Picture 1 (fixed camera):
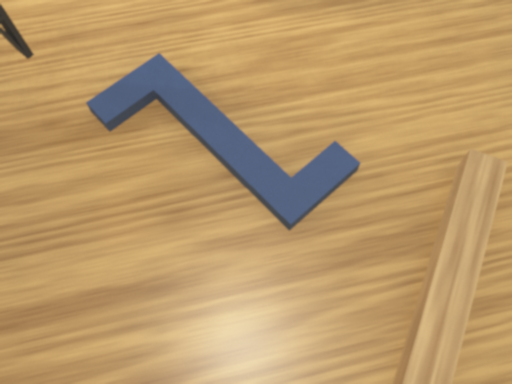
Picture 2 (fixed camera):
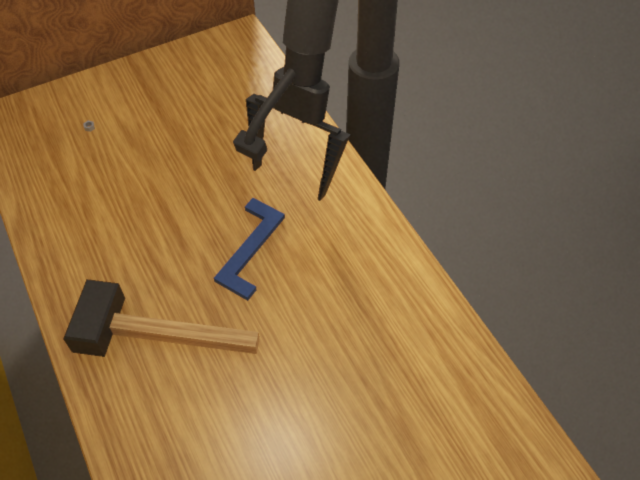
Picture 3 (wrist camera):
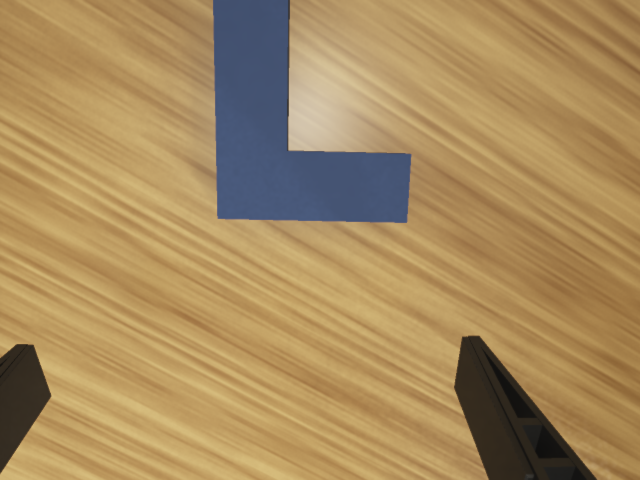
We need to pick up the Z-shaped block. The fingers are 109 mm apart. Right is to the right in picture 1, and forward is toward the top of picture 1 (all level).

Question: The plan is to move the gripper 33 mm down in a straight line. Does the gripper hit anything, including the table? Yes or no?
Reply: No
